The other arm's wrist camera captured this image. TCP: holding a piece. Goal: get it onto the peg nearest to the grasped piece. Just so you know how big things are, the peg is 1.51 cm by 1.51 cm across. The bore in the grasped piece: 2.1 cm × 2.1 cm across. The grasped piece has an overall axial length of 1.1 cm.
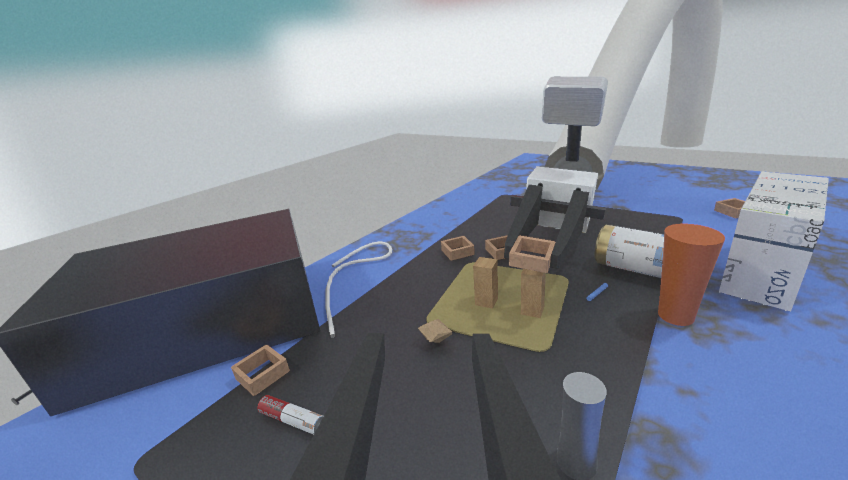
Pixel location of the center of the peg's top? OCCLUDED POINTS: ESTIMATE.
(533, 269)

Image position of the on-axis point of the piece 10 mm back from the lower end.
(532, 248)

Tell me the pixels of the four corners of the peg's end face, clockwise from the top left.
(525, 263), (545, 266), (542, 276), (521, 273)

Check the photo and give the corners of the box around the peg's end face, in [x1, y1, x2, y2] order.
[521, 263, 545, 276]

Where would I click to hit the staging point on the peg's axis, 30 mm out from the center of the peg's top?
(534, 233)

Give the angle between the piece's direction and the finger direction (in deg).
95 deg

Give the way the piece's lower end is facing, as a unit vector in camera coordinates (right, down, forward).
[0.06, 0.87, 0.48]

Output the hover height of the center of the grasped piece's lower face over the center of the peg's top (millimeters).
9.8 mm

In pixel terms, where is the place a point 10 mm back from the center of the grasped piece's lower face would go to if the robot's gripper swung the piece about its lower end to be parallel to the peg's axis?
(532, 247)

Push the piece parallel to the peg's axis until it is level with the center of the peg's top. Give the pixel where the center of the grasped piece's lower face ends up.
(531, 271)

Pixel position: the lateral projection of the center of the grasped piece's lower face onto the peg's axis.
(534, 258)

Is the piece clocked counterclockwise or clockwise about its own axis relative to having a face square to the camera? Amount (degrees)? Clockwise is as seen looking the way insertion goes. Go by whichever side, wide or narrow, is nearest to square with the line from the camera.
clockwise, 10 deg

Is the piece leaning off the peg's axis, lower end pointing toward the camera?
no

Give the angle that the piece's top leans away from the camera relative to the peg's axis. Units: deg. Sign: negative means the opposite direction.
-4

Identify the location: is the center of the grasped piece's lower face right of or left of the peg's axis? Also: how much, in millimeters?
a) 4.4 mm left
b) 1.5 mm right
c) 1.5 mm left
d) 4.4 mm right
c

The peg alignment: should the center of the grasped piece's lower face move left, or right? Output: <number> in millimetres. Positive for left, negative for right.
-1.5

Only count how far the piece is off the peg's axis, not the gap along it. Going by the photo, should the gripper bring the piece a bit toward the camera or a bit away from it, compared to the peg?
A bit away from the camera, 2.3 mm.

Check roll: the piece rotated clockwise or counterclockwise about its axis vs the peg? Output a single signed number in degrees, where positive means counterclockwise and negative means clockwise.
0

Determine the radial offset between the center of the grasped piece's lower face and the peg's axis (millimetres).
2.7 mm

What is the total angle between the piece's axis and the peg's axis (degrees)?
5 deg
